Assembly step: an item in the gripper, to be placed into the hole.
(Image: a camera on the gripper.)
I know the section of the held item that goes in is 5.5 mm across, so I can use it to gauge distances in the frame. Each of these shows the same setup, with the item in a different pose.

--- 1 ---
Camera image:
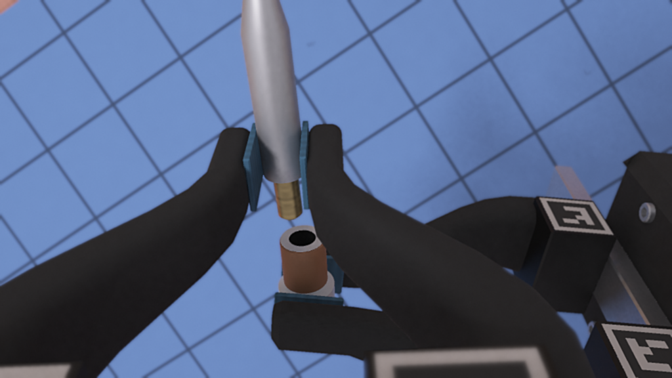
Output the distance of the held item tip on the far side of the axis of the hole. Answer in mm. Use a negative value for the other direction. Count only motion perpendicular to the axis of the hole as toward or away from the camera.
-0.5
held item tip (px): (290, 215)
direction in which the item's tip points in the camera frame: [0.07, 0.85, 0.53]
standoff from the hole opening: 6.9 mm

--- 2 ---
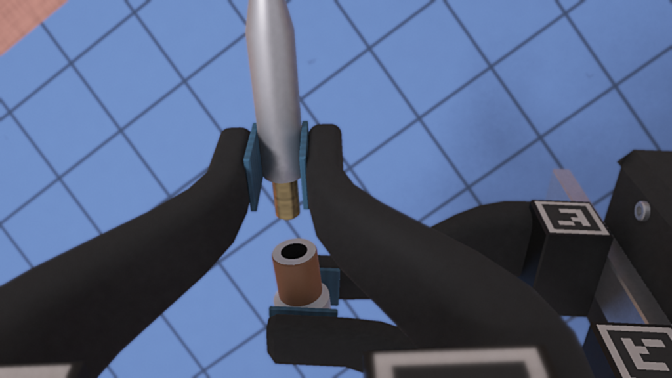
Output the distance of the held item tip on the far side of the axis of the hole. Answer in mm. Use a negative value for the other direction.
-0.2
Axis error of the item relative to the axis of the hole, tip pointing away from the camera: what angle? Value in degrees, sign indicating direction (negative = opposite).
+2
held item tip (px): (288, 215)
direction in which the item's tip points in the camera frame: [0.04, 0.85, 0.53]
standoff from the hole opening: 10.0 mm

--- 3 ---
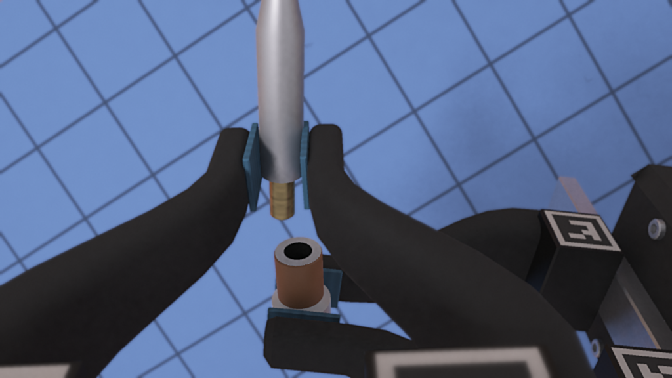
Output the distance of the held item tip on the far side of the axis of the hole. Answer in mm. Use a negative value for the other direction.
+6.1
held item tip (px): (282, 215)
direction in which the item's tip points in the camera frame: [-0.04, 0.85, 0.53]
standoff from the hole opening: 5.4 mm

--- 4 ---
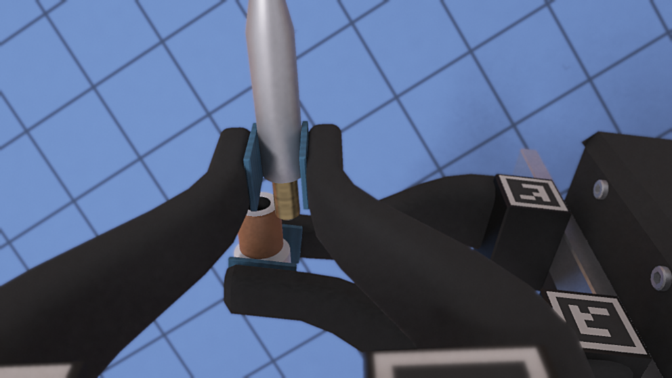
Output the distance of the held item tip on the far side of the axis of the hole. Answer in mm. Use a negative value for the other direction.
-6.8
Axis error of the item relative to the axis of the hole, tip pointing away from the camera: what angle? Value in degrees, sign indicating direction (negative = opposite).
0
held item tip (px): (288, 215)
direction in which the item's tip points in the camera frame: [0.04, 0.85, 0.53]
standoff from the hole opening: 0.7 mm
